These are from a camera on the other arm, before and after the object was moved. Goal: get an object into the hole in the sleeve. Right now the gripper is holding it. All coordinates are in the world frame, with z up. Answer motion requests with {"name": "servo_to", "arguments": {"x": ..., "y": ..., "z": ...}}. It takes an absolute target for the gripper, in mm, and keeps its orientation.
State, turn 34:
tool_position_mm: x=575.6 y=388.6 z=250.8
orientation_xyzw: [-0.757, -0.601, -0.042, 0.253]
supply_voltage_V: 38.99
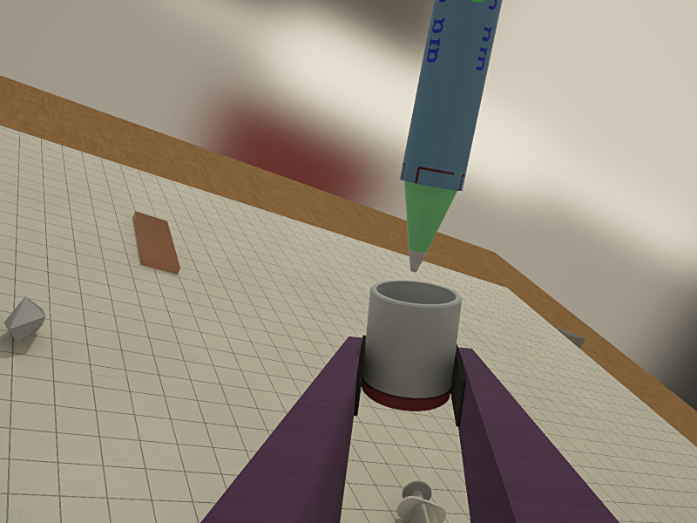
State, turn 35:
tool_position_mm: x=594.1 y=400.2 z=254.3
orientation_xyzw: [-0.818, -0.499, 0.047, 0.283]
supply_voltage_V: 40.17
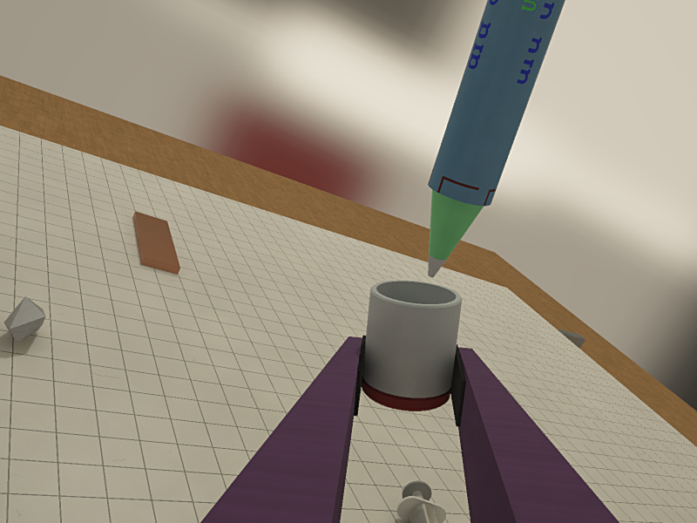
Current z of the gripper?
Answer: 254.3

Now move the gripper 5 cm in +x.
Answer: {"name": "servo_to", "arguments": {"x": 644.1, "y": 400.2, "z": 254.3}}
